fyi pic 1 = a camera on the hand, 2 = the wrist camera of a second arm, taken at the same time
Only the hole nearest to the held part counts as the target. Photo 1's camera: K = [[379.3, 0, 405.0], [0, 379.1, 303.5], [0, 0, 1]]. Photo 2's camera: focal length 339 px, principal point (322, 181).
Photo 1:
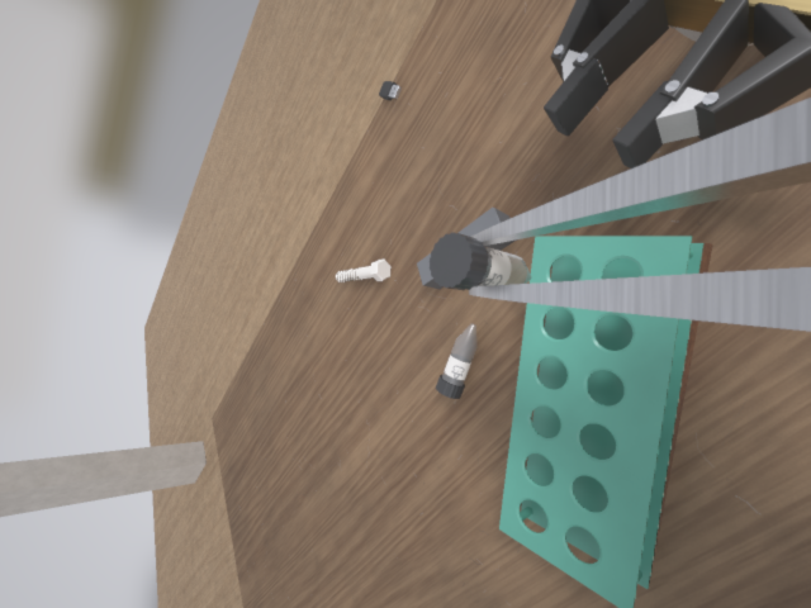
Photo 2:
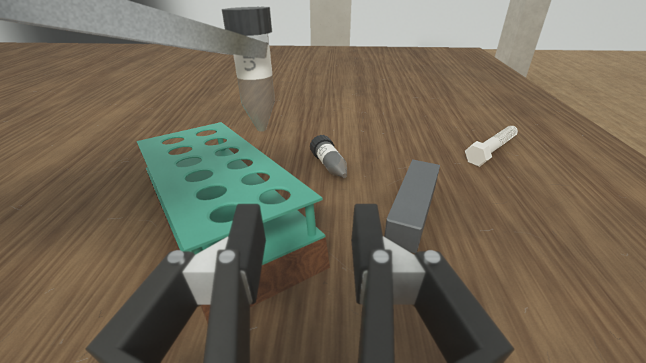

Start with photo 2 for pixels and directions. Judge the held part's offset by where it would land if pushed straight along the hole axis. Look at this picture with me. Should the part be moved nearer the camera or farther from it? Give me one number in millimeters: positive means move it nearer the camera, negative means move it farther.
+4.6 mm
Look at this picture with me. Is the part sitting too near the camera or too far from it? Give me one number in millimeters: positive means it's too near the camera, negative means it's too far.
-4.6 mm
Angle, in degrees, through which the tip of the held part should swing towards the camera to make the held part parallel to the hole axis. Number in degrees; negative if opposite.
3
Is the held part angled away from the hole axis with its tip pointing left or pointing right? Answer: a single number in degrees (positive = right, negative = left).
-1
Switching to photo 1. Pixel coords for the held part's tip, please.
(527, 277)
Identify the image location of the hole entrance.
(564, 272)
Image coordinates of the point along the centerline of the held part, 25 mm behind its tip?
(497, 270)
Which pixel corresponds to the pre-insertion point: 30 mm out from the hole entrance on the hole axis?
(535, 268)
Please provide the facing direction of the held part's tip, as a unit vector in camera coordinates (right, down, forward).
[0.73, 0.06, 0.68]
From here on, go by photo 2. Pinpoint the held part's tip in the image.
(261, 130)
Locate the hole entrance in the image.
(274, 194)
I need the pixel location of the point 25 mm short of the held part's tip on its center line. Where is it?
(255, 80)
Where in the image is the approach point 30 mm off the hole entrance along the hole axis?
(267, 144)
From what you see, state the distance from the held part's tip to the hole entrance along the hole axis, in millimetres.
36.3
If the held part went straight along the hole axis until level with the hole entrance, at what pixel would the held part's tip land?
(271, 191)
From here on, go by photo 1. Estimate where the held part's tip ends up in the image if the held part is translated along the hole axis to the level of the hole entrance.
(562, 281)
